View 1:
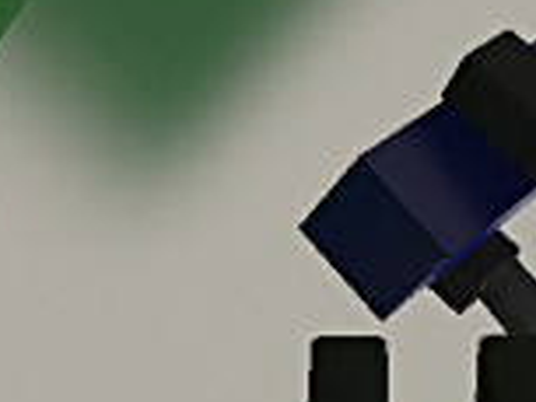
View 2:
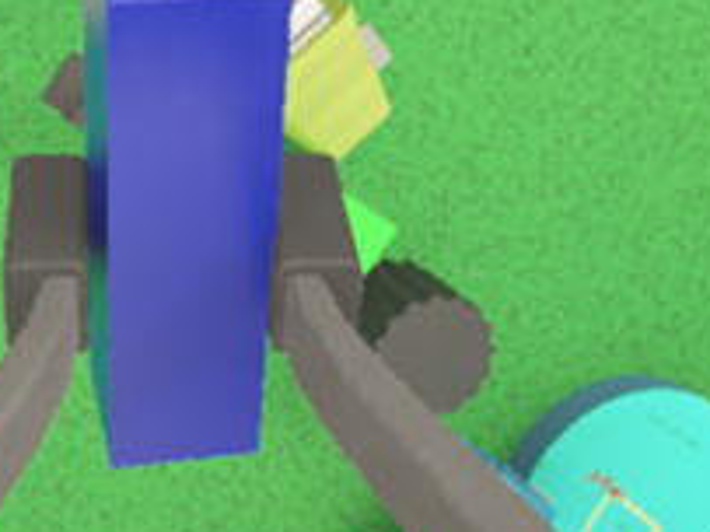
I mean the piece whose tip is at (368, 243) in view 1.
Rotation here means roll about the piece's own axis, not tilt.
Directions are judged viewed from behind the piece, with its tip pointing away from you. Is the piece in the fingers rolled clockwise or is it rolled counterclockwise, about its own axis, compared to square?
counterclockwise

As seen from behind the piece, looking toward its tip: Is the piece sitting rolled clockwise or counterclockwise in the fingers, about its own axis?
counterclockwise

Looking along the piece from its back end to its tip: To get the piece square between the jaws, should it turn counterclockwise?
no

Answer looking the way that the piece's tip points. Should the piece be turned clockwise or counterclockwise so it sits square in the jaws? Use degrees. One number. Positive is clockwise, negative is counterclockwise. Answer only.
+8

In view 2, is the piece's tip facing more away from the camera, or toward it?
away
